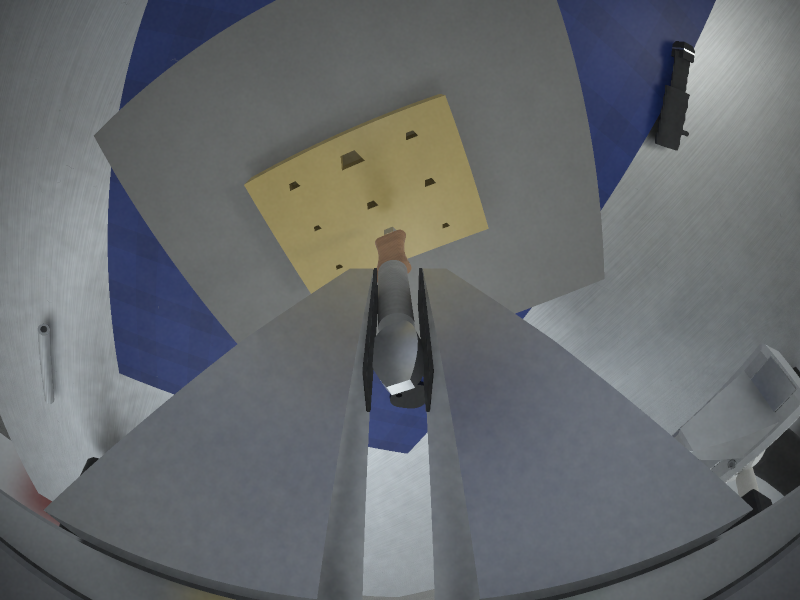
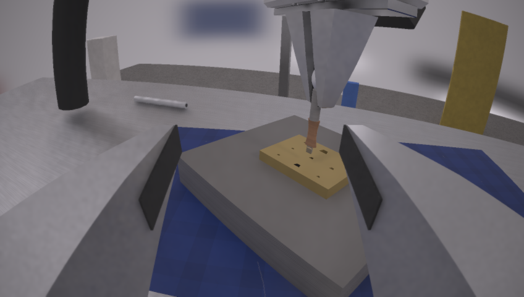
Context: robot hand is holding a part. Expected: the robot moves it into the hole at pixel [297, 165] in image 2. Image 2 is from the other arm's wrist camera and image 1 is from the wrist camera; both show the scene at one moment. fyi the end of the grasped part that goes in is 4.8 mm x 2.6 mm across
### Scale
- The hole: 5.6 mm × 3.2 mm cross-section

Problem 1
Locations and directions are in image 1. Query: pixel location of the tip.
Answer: x=389, y=231
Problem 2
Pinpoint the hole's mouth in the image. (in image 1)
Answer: x=390, y=246
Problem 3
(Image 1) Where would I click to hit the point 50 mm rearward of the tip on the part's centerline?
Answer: x=397, y=333
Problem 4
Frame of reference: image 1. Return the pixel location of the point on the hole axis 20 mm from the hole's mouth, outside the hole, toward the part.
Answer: x=394, y=276
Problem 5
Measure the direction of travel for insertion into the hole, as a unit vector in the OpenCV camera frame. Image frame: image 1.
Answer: [-0.08, -0.58, 0.81]
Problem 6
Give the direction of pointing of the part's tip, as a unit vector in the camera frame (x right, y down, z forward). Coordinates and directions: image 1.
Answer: [-0.05, -0.55, 0.83]
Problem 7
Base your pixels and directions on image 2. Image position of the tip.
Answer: x=309, y=152
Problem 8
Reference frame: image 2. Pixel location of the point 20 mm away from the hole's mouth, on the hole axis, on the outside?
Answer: x=300, y=141
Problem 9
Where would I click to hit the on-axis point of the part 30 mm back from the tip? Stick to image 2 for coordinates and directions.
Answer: x=314, y=114
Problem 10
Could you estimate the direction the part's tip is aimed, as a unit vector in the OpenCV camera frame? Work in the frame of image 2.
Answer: [-0.06, 0.90, 0.44]
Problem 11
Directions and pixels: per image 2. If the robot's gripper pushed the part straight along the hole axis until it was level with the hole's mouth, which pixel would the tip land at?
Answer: x=308, y=162
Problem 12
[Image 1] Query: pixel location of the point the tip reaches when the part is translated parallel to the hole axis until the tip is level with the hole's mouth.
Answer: x=388, y=220
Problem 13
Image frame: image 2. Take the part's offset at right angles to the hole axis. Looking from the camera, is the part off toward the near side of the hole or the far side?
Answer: Far side
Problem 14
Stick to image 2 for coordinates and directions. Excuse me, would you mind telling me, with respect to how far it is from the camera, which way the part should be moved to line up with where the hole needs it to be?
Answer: Nearer the camera
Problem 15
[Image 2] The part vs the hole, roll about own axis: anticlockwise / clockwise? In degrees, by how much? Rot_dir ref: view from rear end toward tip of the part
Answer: Anticlockwise, 1 degree
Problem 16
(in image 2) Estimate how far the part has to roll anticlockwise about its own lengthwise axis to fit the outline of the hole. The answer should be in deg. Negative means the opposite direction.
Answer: -1
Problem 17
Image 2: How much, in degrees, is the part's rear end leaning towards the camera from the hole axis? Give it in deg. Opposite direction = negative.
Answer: -2
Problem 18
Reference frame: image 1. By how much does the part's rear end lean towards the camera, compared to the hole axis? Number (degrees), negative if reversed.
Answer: 2
